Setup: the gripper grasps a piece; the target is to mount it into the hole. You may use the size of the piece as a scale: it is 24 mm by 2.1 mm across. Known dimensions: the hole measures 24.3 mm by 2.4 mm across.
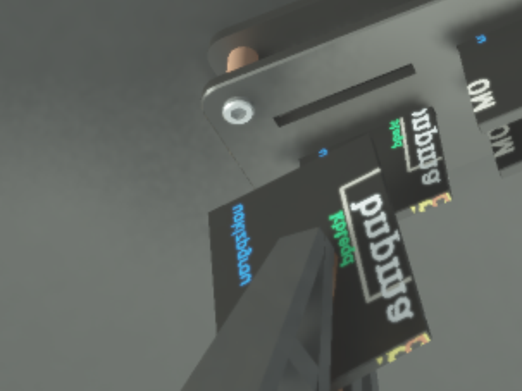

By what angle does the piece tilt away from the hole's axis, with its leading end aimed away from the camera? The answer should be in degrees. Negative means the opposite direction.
-2

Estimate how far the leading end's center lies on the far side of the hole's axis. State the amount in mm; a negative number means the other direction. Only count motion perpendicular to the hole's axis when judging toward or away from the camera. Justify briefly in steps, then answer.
Leading end at [292, 175], hole at [345, 95]
Gap along the axis ≈ 21.3 mm
Pushed straight in, it lands at [293, 78]
Its miss has a component of 21.4 px toward the camera
Scale that way ≈ 4.83 px/mm
Offset = 21.4 / 4.83 = 4.4 mm
=> -4.4

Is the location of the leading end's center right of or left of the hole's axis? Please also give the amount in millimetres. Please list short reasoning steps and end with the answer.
Leading end at [292, 175], hole at [345, 95]
Gap along the axis ≈ 21.3 mm
Pushed straight in, it lands at [293, 78]
Its miss has a component of 51.6 px left
Scale that way ≈ 6.29 px/mm
Offset = 51.6 / 6.29 = 8.2 mm
=> Left, 8.2 mm

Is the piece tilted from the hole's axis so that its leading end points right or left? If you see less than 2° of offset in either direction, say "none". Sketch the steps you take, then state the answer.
Leading end at [292, 175]
30 mm back along its center line: [327, 372]
If it were straight, that would be at [291, 374]
The difference has a component of 37.2 px right
At about 9.3 px/mm, that's 37.2 / 9.3 = 4.0 mm
Its tail end leans asin(4.0 / 30) = 8° that way, so its leading end points left
=> Left
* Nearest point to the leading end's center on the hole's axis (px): [352, 192]
